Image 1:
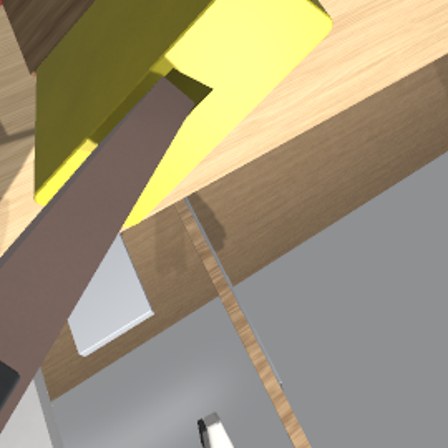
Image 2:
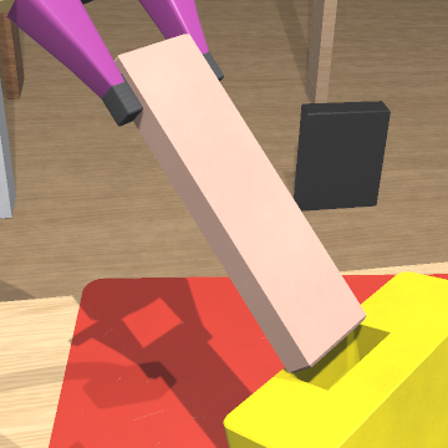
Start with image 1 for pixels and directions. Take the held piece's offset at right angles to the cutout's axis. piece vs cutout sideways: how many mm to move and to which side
3.5 mm, right
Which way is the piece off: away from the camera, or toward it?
toward
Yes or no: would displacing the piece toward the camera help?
No
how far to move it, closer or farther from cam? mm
farther, 1.6 mm
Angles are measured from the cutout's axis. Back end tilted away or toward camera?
toward
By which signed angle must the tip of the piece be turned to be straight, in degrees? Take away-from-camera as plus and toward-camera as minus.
-22°
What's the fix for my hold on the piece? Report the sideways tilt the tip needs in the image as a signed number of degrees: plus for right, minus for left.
-21°
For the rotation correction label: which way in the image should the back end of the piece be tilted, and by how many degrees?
Right, 21°
